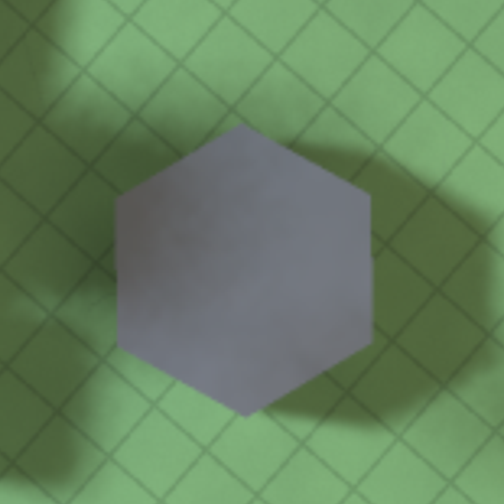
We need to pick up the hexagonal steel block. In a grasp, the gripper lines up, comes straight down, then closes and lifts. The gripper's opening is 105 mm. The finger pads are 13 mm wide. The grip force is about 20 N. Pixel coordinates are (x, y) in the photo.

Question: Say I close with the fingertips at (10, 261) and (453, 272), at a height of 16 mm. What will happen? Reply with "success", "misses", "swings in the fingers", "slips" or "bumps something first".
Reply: success
